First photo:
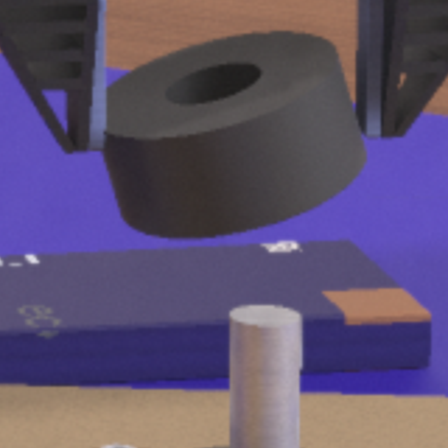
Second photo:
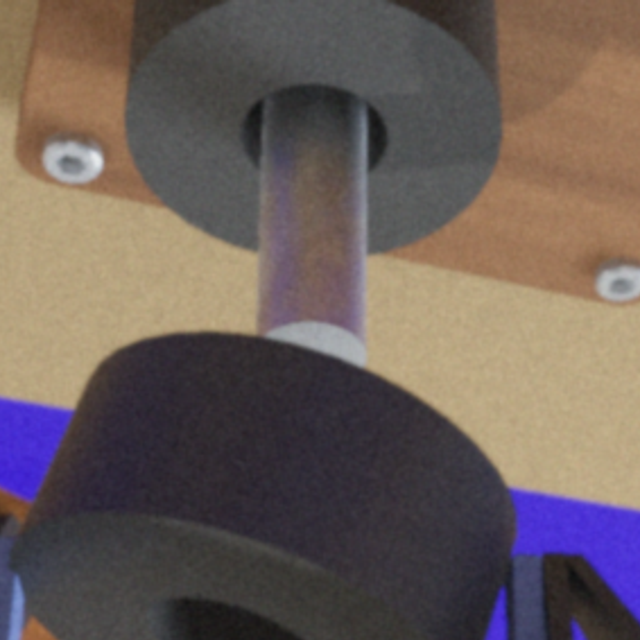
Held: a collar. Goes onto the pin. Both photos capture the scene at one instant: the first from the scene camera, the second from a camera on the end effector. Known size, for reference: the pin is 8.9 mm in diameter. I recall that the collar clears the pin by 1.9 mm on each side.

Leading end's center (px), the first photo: x=243, y=183
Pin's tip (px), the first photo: x=264, y=315
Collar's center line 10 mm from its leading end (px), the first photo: x=222, y=113
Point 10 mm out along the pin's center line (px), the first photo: x=265, y=239
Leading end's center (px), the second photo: x=300, y=473
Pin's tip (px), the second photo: x=310, y=357
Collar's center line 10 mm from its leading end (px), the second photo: x=255, y=592
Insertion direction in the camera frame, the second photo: [-0.01, -0.88, 0.47]
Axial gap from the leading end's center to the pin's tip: 15.5 mm
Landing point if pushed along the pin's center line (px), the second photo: x=303, y=300
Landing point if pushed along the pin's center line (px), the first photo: x=242, y=299
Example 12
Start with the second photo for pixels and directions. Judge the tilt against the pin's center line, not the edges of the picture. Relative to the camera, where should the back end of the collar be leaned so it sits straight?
Toward the camera
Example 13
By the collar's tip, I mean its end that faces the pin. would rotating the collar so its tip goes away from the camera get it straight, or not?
yes
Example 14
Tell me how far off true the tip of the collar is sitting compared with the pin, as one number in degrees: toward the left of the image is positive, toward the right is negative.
-16.8°
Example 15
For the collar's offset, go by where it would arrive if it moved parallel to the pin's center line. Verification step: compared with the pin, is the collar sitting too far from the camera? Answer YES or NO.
NO
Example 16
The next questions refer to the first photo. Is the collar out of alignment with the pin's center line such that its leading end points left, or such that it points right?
Right
